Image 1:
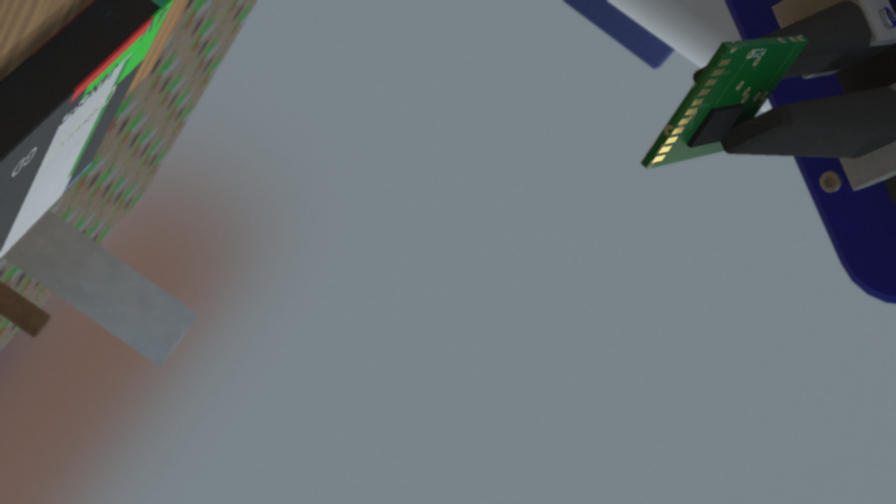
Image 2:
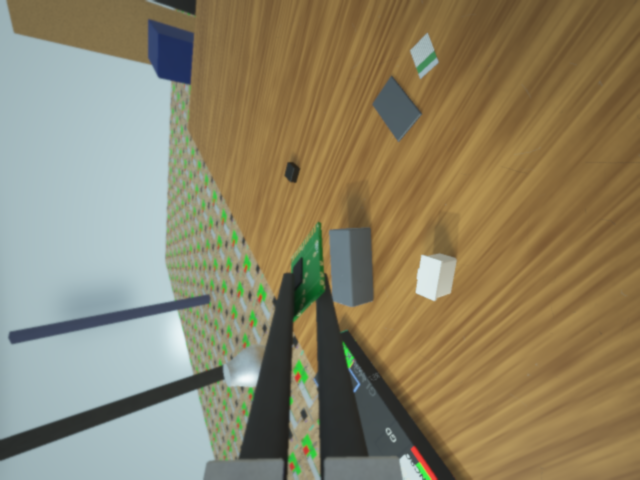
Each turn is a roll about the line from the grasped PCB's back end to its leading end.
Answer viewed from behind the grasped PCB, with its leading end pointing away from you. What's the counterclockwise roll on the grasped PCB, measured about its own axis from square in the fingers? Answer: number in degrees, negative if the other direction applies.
-28
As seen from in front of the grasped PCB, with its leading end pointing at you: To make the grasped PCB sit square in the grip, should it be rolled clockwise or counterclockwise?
clockwise
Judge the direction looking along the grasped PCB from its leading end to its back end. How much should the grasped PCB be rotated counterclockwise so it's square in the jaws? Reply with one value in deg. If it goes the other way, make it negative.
-28
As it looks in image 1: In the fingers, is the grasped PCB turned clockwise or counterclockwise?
counterclockwise
